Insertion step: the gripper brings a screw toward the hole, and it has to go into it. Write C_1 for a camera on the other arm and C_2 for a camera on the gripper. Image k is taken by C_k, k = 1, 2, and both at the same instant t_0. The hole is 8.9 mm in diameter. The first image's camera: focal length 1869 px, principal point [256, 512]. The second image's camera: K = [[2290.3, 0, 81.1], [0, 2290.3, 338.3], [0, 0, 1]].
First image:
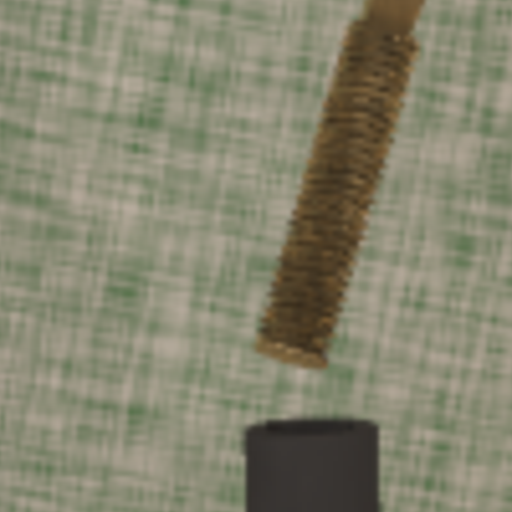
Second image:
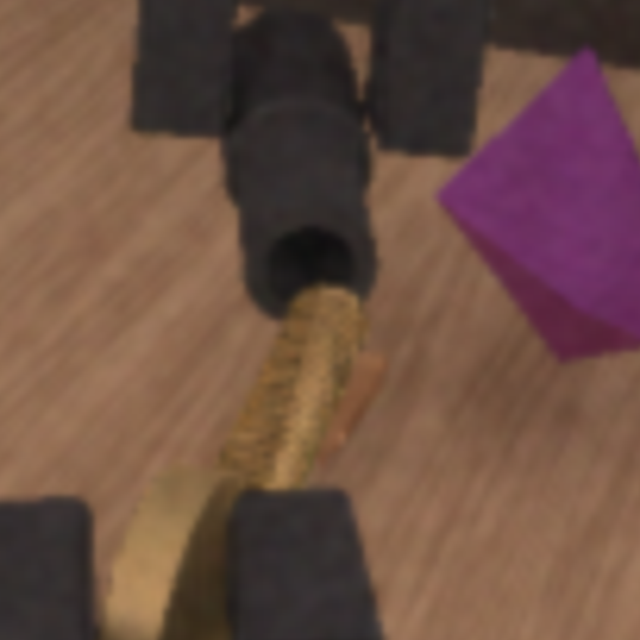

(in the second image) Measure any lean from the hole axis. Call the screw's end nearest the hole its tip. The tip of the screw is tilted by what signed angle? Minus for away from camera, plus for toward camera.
+12°

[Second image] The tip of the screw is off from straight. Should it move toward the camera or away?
away

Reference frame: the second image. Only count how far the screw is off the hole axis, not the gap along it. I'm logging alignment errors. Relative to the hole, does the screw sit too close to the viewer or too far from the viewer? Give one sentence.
It sits too far from the viewer.

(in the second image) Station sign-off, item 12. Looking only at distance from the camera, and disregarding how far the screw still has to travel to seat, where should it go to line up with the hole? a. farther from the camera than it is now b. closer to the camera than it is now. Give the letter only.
b

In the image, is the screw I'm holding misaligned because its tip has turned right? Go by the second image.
Yes

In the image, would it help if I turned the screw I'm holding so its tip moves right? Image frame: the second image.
No

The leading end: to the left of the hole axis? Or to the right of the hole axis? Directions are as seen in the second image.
right

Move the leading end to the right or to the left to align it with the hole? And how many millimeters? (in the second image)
1.5 mm left
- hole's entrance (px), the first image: [310, 427]
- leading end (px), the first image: [288, 358]
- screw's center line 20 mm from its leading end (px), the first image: [344, 168]
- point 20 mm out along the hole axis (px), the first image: [304, 223]
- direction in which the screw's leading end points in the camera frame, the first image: [-0.28, 0.96, -0.07]
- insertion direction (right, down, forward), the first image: [0.04, 0.98, 0.20]
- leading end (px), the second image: [331, 317]
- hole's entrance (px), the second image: [309, 268]
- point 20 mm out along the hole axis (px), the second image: [321, 361]
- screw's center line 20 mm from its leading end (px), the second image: [268, 455]
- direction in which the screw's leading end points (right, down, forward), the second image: [0.36, -0.62, 0.70]
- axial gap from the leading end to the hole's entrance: 6.7 mm
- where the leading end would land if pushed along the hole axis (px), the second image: [327, 287]
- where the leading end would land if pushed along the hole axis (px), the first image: [291, 425]

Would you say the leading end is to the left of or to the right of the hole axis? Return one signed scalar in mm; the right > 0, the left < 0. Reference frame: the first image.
-2.0

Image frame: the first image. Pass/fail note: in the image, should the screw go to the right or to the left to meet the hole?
To the right
